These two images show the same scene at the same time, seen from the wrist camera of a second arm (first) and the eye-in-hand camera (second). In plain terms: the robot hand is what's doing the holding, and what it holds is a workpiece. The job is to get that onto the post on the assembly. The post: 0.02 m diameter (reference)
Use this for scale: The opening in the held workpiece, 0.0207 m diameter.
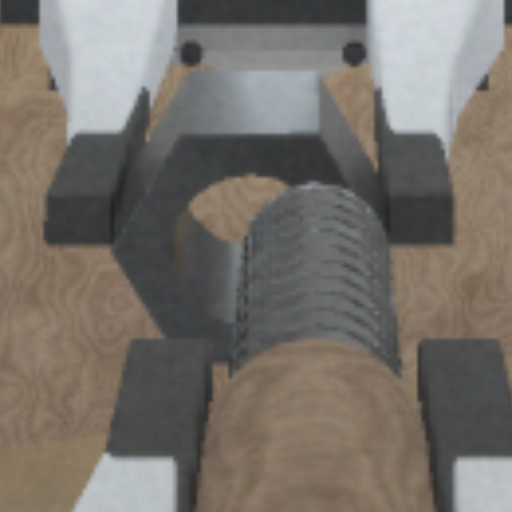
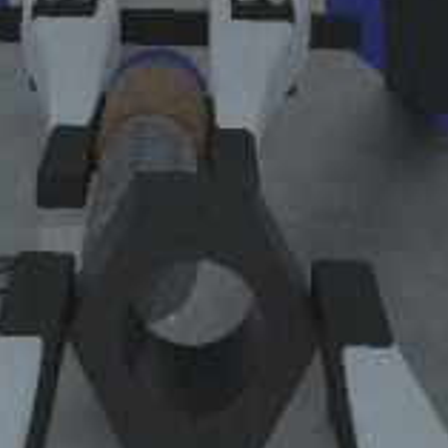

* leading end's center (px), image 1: (249, 251)
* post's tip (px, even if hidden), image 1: (315, 254)
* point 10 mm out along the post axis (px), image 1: (315, 214)
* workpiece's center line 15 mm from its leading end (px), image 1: (252, 185)
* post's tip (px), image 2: (139, 266)
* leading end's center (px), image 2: (191, 276)
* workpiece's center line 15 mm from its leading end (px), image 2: (193, 329)
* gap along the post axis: 0.0016 m
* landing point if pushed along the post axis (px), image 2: (191, 270)
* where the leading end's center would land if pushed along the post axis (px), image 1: (249, 257)

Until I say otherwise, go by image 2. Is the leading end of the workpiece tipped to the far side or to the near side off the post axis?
far side

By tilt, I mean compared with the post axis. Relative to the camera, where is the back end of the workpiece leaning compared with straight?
Toward the camera

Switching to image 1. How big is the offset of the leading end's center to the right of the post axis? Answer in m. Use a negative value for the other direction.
-0.0086

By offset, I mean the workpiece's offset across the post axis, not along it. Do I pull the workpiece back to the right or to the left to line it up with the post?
right
